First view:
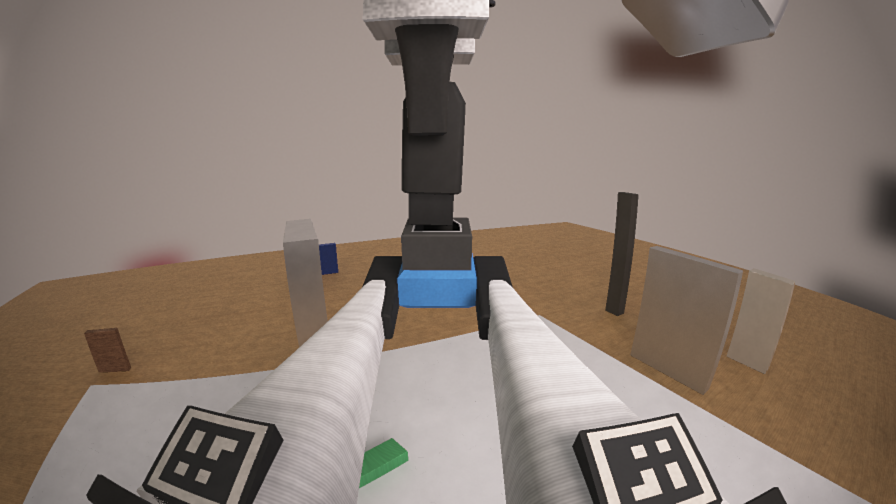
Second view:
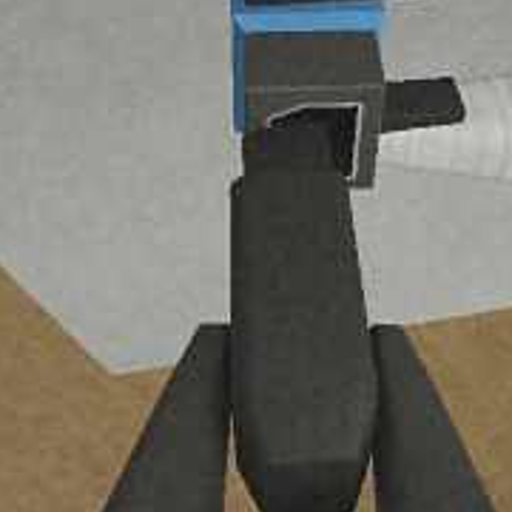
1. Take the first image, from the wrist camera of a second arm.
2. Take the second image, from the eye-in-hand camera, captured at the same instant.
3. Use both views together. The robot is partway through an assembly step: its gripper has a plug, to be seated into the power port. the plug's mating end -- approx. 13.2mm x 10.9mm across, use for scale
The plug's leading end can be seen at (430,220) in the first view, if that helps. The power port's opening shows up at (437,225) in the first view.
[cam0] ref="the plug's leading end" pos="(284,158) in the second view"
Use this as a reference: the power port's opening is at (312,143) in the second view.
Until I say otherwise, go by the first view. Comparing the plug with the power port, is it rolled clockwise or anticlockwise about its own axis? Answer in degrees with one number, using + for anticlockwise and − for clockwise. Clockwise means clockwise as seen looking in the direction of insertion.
1
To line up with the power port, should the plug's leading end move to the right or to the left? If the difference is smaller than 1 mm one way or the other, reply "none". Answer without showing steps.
Right
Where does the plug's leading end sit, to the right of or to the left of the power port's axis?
Left
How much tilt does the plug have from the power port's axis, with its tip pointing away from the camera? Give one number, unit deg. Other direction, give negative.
0
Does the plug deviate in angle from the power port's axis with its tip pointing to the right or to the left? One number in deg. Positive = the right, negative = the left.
-2
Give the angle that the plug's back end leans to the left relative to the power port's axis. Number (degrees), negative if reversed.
-2
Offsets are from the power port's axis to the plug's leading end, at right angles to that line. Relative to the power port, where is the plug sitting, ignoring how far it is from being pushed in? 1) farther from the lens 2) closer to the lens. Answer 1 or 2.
1
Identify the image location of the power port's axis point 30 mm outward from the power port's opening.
(436,125)
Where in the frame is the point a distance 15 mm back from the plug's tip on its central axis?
(432,172)
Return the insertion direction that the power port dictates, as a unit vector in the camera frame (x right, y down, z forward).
[0.00, 0.93, 0.37]
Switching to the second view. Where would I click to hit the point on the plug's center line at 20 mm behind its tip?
(294,288)
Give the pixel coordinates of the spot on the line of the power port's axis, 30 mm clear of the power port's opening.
(334,359)
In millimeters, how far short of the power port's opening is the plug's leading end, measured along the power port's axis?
0.6 mm
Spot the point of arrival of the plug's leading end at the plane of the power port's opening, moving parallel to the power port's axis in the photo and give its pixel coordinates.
(284,155)
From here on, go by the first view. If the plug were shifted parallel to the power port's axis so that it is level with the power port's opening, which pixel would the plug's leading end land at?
(430,222)
